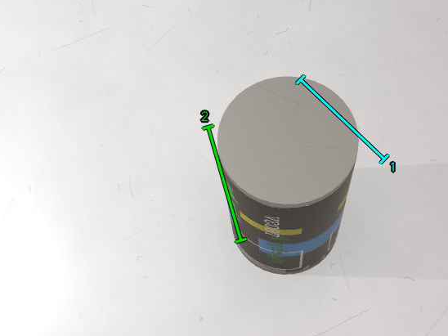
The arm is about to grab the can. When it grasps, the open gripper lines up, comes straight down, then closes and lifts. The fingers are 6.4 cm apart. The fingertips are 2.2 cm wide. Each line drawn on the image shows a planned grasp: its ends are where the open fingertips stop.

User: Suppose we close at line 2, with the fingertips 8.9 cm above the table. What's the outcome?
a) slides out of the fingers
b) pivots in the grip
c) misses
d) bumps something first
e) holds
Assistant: a
